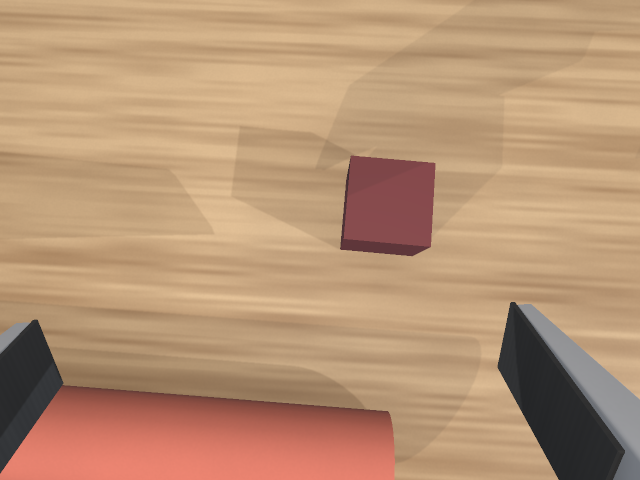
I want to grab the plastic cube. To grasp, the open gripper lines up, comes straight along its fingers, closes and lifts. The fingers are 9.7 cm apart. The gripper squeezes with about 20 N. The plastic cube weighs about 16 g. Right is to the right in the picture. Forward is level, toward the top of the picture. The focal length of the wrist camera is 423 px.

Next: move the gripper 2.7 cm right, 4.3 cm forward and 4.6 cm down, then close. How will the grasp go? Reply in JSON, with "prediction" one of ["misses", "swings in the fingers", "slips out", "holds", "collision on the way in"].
{"prediction": "holds"}

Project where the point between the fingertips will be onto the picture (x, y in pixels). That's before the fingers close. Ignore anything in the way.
[374, 199]

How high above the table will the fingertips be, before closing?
1.2 cm
